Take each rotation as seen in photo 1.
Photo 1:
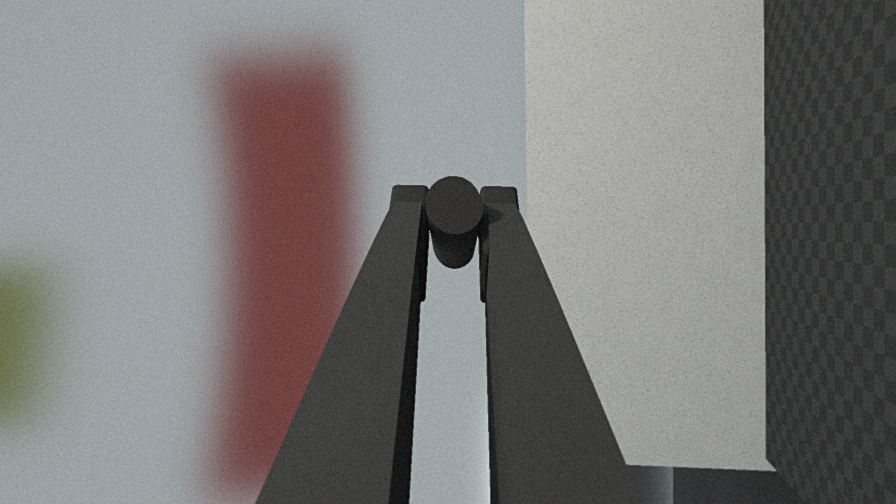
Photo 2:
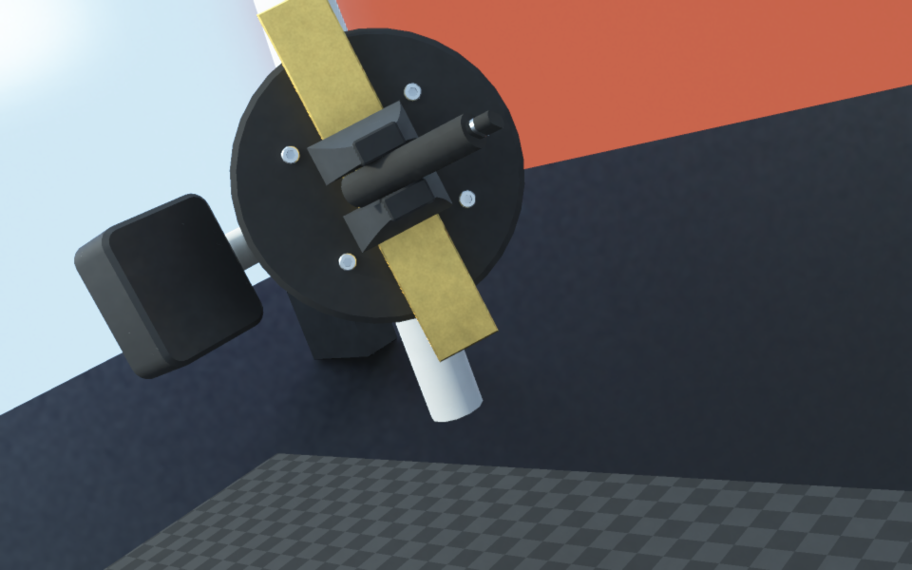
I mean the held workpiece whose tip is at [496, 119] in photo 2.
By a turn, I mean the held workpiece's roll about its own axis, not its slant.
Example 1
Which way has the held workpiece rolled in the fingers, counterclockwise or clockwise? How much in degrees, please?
counterclockwise, 32°
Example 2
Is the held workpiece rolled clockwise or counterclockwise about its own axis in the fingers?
counterclockwise
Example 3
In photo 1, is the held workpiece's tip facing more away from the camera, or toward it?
away
